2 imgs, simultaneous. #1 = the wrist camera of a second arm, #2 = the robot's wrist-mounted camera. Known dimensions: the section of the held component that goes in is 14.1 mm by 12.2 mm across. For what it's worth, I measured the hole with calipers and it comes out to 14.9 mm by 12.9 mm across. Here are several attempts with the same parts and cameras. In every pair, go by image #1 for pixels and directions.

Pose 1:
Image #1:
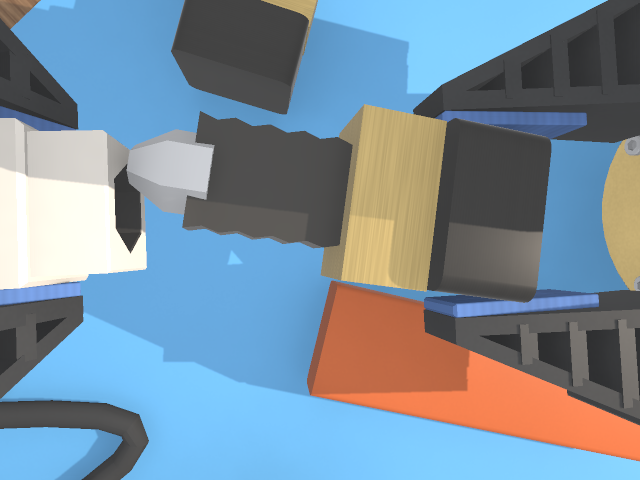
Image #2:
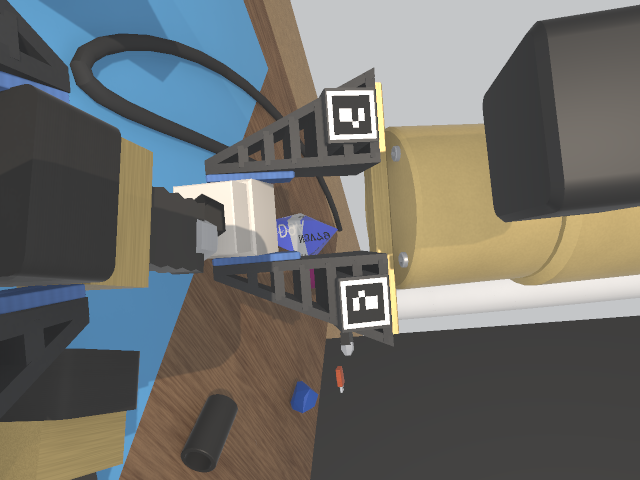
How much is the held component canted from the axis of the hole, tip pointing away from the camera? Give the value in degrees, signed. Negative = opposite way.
-3
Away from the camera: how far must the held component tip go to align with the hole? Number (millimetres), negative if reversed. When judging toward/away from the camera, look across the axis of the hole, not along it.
0.6
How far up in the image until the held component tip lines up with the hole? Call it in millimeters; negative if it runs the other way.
-7.3
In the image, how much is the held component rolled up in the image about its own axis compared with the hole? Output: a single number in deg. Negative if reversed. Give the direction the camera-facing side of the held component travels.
0
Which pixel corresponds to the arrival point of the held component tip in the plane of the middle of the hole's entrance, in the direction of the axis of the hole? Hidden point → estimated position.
(124, 164)
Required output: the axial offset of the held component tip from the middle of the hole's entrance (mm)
1.3 mm

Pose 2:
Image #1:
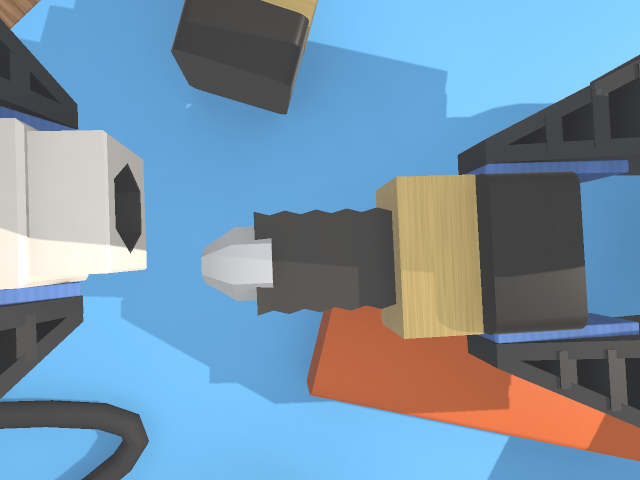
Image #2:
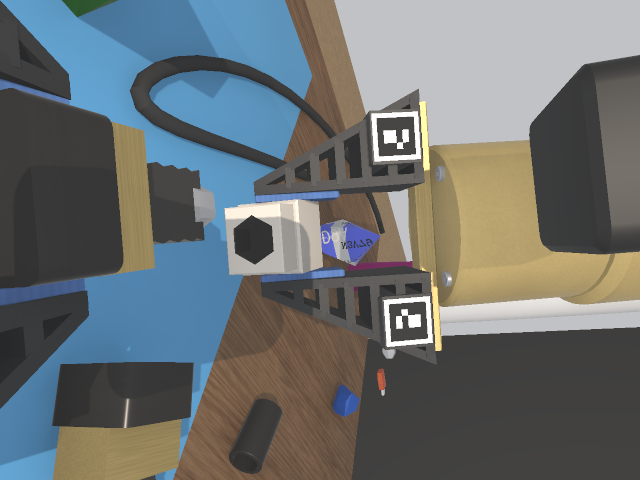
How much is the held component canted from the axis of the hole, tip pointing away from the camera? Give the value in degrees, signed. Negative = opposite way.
1
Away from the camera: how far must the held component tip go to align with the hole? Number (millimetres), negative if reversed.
-8.3
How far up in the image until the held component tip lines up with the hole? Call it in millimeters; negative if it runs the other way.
10.8
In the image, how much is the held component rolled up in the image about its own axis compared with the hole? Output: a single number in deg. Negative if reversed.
0
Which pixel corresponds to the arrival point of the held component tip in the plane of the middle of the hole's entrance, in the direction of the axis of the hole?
(146, 268)
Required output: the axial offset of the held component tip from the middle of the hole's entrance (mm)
10.7 mm
